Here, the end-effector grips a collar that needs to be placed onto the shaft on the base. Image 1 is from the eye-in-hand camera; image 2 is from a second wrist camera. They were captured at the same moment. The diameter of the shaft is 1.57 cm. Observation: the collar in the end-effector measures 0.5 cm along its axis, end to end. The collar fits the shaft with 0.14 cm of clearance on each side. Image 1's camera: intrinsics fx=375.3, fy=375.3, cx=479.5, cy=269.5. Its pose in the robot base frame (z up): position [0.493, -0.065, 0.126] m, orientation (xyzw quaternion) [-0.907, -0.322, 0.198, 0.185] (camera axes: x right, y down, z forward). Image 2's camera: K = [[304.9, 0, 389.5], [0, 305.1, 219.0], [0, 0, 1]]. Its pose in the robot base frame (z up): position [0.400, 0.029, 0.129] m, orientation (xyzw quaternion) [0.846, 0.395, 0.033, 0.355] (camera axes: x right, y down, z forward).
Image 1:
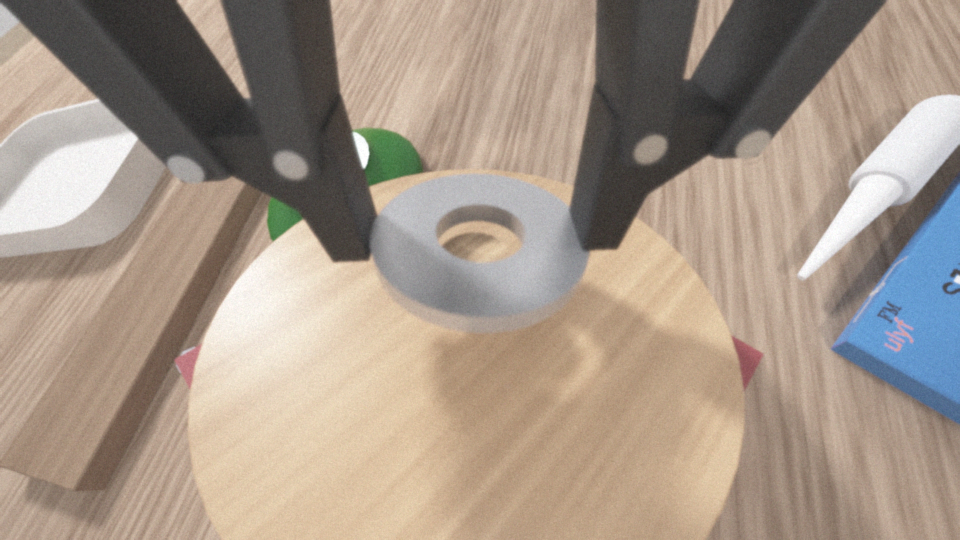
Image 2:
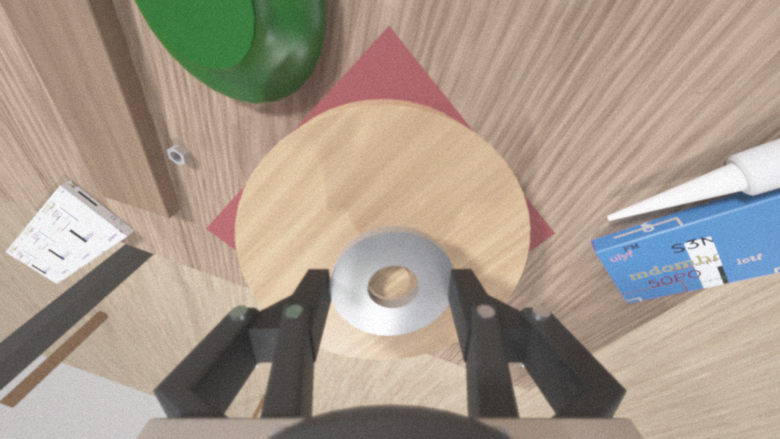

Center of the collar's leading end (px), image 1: (479,248)
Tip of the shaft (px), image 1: (473,256)
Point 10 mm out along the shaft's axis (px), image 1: (473,220)
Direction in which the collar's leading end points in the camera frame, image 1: [-0.04, 0.70, 0.71]
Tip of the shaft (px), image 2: (388,280)
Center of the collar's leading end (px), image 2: (392,279)
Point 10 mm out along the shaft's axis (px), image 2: (389,298)
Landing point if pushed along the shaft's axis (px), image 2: (392,277)
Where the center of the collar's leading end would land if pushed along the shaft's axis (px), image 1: (479,252)
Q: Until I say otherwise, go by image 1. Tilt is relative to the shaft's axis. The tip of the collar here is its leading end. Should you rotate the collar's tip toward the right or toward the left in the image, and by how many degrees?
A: Toward the right, 2°
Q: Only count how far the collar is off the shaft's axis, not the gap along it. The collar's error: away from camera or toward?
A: Away from the camera.
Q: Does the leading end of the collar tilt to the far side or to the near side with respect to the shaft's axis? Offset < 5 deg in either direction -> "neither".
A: neither
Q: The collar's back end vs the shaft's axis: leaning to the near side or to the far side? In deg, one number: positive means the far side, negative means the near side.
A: 1
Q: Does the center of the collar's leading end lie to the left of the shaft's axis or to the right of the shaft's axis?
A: Right
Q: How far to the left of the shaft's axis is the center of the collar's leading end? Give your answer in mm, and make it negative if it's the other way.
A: -1.3
